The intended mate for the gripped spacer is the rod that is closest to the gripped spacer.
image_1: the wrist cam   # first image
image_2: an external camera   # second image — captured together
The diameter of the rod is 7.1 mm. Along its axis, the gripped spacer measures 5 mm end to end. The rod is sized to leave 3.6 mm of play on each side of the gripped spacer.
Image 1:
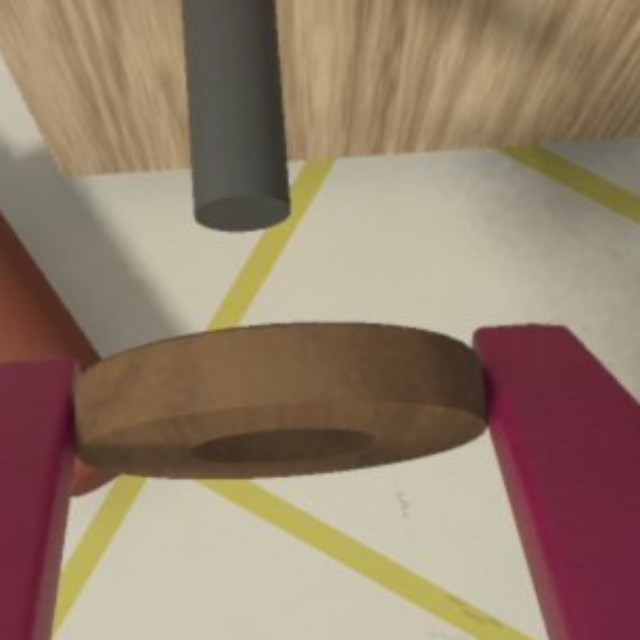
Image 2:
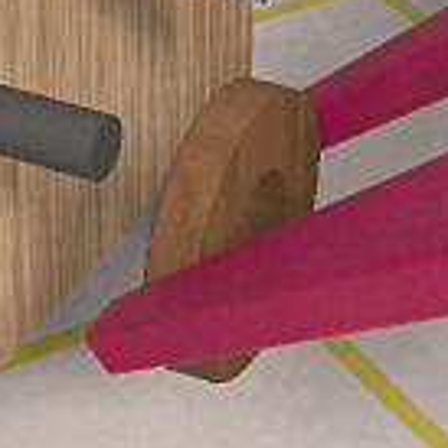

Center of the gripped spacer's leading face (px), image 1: x=277, y=379
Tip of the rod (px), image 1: x=242, y=214
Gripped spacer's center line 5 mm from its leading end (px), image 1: x=282, y=442
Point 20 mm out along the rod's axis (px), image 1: x=260, y=483
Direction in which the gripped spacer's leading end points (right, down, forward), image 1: [-0.07, -0.98, 0.18]
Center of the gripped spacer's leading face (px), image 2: x=210, y=223
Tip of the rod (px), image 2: x=106, y=148
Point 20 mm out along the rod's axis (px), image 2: x=286, y=199
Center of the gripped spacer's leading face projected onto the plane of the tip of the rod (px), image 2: x=115, y=196
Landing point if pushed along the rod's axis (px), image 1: x=268, y=245
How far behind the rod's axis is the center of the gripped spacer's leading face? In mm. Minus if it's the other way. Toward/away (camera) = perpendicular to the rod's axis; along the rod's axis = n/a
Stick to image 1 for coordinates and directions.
7
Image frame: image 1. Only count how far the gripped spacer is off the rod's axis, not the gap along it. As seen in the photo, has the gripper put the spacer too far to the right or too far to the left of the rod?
It has put it too far to the right.
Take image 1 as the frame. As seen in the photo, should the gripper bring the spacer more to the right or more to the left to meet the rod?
It should bring it more to the left.
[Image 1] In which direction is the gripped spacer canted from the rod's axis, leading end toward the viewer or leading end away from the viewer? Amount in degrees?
1 degree away
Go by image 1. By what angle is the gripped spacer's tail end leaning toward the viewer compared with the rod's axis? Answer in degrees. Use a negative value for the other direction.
1
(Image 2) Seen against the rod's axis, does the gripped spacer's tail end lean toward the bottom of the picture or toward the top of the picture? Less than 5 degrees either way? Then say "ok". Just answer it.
ok
